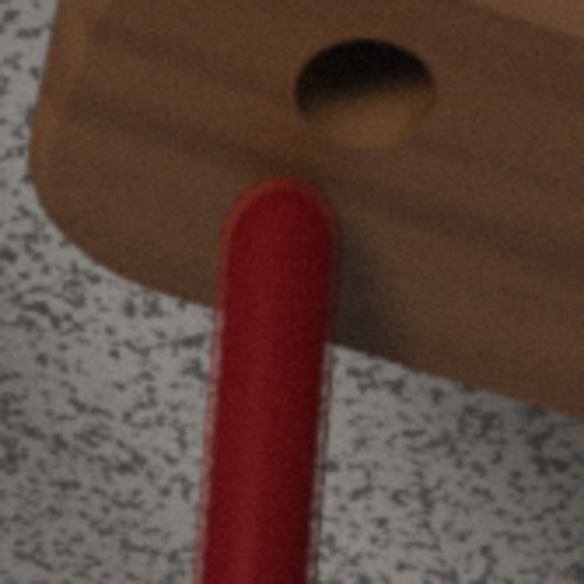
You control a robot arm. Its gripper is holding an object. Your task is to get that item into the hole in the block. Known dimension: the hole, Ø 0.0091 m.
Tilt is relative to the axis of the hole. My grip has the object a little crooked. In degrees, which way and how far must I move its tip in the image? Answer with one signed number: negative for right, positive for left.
-3°
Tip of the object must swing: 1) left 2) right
2
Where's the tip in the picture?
[285, 182]
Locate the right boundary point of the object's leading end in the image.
[313, 184]
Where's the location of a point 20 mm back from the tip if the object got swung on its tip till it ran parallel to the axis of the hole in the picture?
[251, 421]
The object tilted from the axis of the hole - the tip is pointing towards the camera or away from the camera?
towards
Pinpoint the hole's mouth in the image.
[365, 94]
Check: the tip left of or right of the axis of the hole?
left
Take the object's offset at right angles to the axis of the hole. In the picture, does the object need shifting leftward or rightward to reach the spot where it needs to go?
It needs shifting rightward.
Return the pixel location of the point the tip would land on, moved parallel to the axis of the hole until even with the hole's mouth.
[286, 178]
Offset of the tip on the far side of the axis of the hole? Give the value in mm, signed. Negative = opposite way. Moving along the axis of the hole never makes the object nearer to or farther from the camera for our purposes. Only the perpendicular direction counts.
8.0
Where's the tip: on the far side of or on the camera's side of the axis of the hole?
far side
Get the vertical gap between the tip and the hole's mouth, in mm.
0.4 mm
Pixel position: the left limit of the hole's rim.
[294, 87]
